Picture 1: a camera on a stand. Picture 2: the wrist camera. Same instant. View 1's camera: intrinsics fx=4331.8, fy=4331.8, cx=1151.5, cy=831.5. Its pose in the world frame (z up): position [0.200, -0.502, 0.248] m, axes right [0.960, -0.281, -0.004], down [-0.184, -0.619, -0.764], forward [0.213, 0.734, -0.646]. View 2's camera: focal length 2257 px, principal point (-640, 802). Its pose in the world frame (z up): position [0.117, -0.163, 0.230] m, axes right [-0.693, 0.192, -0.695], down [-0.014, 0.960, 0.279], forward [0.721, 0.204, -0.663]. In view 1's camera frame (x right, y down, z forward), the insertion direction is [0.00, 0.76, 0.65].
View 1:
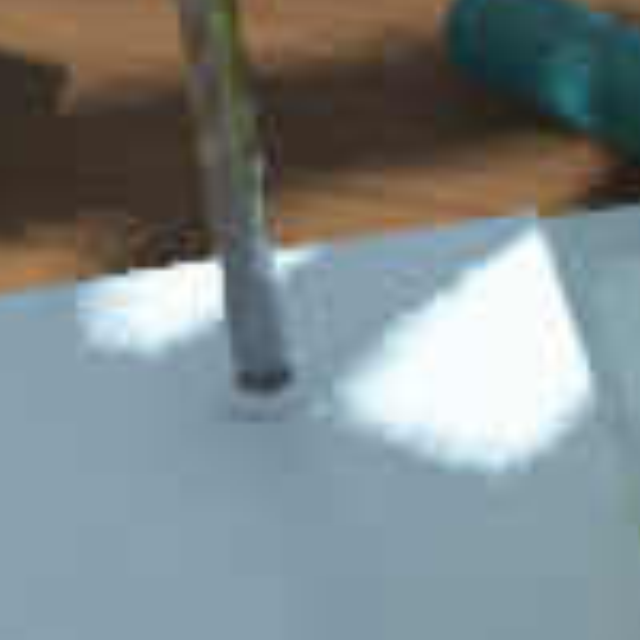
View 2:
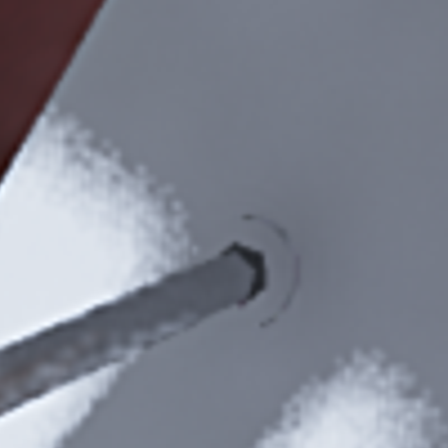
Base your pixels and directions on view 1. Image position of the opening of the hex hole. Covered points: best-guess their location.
(264, 377)
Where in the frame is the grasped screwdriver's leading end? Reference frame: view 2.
(229, 278)
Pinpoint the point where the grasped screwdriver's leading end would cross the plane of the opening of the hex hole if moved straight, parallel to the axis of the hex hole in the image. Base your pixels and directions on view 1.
(264, 377)
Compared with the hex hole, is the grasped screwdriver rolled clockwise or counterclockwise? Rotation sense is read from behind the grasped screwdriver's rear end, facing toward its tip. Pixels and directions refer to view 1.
clockwise
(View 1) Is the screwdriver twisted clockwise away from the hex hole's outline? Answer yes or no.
Yes
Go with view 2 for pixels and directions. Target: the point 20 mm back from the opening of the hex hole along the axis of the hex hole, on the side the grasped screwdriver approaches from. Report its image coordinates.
(139, 302)
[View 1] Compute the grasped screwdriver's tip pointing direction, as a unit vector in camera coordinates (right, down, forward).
[0.01, 0.81, 0.59]
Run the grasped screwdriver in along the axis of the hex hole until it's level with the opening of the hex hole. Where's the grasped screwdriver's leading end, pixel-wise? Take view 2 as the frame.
(238, 275)
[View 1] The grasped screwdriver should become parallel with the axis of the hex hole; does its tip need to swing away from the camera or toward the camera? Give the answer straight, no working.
away
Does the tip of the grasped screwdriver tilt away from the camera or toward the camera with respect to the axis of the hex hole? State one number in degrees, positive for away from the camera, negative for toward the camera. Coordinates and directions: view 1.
-4
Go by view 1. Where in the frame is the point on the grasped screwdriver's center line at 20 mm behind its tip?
(232, 170)
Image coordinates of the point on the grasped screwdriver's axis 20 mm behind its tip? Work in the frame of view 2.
(129, 323)
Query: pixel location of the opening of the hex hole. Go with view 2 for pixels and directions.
(238, 274)
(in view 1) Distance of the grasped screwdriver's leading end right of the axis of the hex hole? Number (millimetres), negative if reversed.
0.0
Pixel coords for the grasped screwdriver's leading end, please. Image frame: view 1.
(261, 361)
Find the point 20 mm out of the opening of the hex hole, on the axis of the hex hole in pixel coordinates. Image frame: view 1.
(234, 196)
